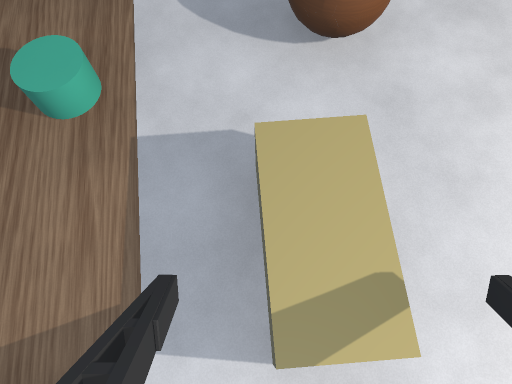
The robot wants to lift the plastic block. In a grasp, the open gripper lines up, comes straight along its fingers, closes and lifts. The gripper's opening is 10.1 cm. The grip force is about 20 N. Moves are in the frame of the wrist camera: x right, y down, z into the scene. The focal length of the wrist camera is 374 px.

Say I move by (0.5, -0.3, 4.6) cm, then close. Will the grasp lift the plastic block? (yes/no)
yes
